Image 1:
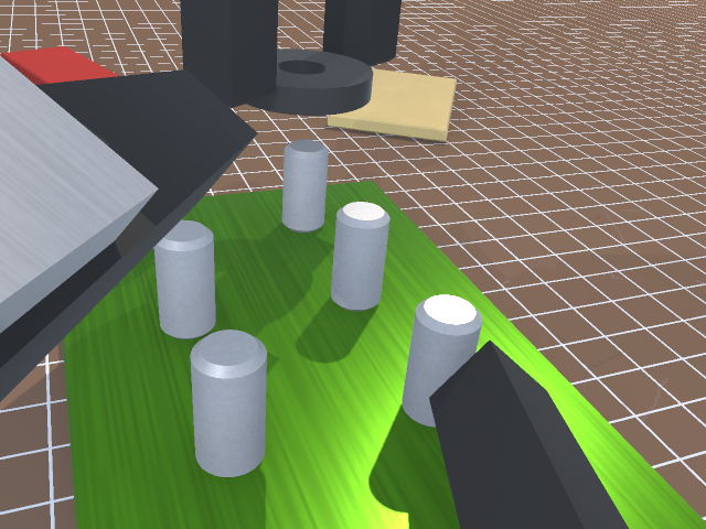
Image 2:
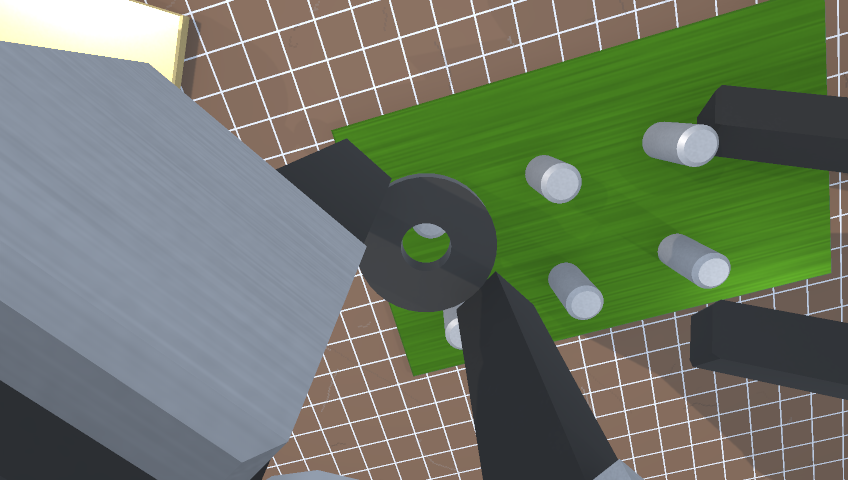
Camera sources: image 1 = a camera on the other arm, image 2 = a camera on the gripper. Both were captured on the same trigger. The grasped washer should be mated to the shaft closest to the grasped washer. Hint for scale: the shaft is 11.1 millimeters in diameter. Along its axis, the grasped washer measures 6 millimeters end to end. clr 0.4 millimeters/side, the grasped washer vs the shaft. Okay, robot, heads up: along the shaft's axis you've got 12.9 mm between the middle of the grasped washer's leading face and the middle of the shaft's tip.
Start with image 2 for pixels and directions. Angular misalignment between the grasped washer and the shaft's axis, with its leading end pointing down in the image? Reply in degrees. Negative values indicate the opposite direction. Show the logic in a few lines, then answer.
Leading end at (426, 240)
10 mm back along its center line: (426, 252)
If it were straight, that would be at (426, 252)
The difference has a component of 0.0 px down in the image
At about 4.15 px/mm, that's 0.0 / 4.15 = 0.0 mm
Its rear end leans asin(0.0 / 10) = 0° that way
Answer: 0
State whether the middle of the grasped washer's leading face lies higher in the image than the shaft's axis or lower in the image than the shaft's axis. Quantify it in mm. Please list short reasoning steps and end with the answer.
Leading end at (426, 240), shaft at (430, 220)
Gap along the axis ≈ 12.9 mm
Pushed straight on, it lands at (425, 226)
Its miss has a component of 6.3 px down in the image
Scale that way ≈ 3.5 px/mm
Offset = 6.3 / 3.5 = 1.8 mm
Answer: 1.8 mm lower
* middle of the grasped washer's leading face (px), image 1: (301, 92)
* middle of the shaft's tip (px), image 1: (306, 145)
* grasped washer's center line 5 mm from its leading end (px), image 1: (302, 71)
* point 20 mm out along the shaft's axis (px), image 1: (310, 64)
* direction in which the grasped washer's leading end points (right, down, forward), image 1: [-0.07, 0.86, 0.51]
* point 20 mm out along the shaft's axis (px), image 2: (432, 241)
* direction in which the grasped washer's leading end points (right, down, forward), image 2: [0.00, -0.29, 0.96]
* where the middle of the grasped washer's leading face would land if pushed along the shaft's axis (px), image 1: (299, 143)
